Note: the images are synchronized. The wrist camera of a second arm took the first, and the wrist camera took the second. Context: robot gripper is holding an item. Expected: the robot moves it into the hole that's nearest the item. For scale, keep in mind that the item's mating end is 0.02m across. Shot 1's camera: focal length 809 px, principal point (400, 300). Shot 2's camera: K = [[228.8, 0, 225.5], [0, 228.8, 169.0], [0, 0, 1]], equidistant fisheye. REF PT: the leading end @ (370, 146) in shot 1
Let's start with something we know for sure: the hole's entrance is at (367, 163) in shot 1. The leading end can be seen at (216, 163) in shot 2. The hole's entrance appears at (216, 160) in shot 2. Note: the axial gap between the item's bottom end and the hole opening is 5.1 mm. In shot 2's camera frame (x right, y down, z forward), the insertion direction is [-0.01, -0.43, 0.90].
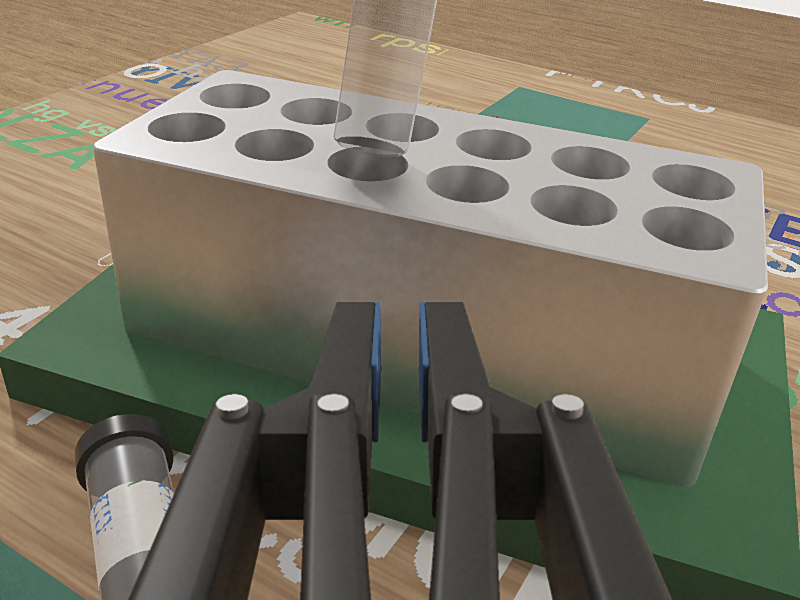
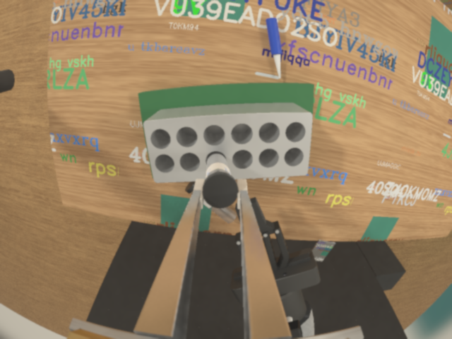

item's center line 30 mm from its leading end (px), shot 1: (390, 28)
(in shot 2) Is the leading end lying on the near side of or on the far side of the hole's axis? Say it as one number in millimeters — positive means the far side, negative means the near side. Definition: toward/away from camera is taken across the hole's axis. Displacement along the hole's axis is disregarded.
0
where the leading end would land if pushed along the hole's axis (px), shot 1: (370, 164)
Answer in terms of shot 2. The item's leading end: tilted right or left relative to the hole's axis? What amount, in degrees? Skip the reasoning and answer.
left, 2 degrees
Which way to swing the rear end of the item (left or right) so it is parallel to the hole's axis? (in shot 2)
left
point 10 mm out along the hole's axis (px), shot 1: (369, 127)
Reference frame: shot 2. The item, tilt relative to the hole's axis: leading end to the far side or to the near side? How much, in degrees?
far side, 12 degrees
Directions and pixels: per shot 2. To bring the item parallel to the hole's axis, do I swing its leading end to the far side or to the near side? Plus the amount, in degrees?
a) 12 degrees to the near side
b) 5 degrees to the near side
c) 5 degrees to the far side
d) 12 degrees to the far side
a
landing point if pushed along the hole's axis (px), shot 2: (216, 161)
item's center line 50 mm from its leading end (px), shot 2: (218, 176)
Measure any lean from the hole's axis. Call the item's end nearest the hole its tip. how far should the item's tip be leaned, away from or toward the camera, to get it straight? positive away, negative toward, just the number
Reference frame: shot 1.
+9°
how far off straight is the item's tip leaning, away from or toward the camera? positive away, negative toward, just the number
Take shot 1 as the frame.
-9°
